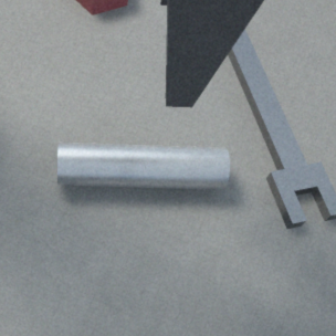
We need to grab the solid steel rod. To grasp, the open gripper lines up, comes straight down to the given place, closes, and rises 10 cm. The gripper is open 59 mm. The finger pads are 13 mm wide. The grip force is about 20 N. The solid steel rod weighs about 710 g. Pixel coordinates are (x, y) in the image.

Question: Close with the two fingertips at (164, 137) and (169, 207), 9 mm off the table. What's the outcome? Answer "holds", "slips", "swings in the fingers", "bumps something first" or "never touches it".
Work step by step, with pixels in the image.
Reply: Way in: clear.
The fingers overlap it by 22 mm from their tips.
Width at the pads: 31 mm
Once gripped, the pads press on it head-on.
Weight: about 710 g
Center of mass: (141, 166), 20 mm horizontally from the middle of where it's gripped
The pads can hold that.
Answer: holds
